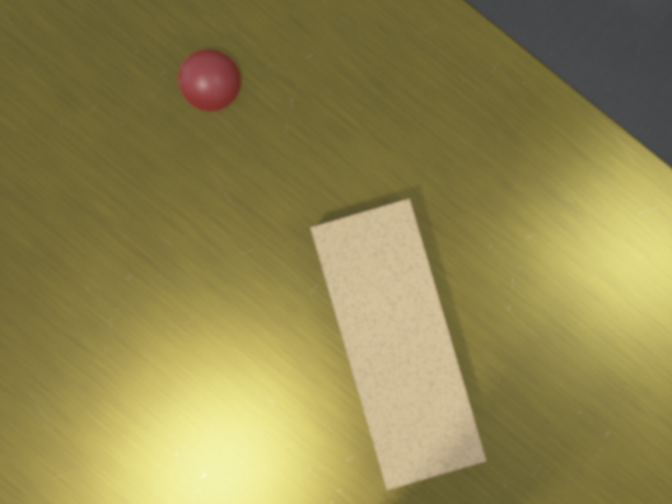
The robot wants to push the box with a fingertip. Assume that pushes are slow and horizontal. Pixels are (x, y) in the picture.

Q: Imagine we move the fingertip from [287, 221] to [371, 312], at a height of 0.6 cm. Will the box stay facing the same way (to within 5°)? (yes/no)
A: no
